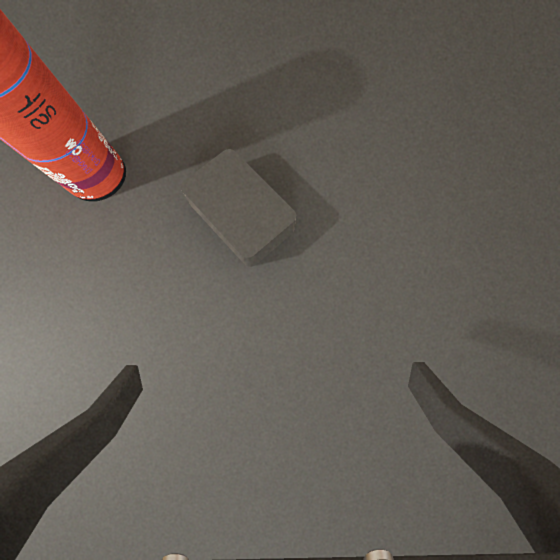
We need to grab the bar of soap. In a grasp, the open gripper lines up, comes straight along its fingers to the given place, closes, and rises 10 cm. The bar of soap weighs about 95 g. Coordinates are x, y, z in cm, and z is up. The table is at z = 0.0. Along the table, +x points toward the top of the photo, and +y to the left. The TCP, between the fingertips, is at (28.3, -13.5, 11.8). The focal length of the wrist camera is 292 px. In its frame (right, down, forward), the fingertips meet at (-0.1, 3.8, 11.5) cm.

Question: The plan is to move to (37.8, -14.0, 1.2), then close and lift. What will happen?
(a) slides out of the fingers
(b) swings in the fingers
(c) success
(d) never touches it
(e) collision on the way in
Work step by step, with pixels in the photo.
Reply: Open fingertips: (218, 243) and (347, 243)
Their height above the table: 1.2 cm
Way in: clear.
The fingers overlap it by 2.0 cm from their tips.
They meet a corner or a slope.
That's too steep for friction to hold.
Answer: a

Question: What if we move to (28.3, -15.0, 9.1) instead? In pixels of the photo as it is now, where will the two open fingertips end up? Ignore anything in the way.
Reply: (197, 372) and (417, 370)

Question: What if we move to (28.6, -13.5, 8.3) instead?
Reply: (171, 366) and (379, 363)

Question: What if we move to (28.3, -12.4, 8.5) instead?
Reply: (149, 371) and (361, 369)

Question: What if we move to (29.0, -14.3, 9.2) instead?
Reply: (183, 357) and (401, 355)

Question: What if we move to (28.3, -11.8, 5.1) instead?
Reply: (162, 367) and (335, 365)

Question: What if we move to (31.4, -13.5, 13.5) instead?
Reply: (128, 292) and (422, 290)

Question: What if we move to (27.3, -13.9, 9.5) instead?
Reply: (169, 396) and (399, 393)

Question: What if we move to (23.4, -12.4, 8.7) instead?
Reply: (135, 484) and (368, 480)
